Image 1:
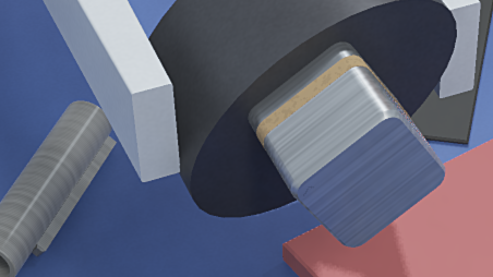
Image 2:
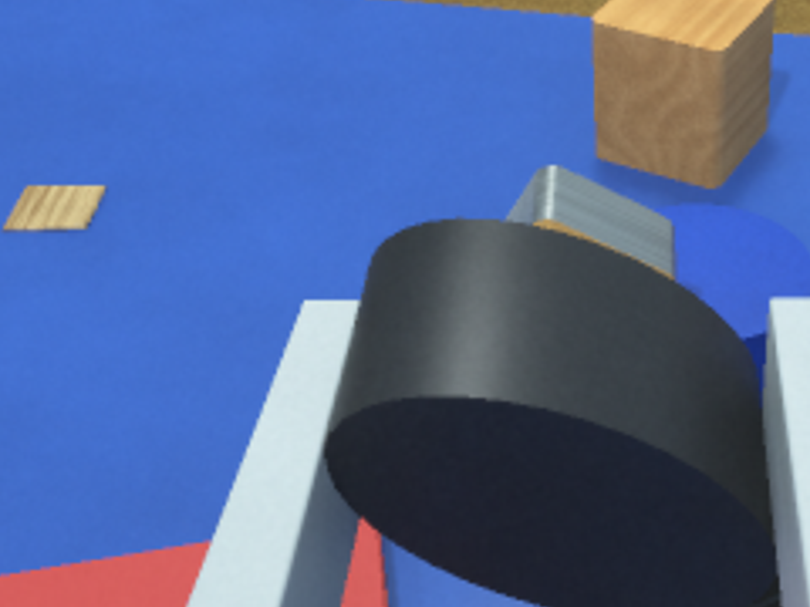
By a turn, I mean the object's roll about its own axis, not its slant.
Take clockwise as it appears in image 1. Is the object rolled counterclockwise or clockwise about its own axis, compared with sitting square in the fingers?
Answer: Counterclockwise
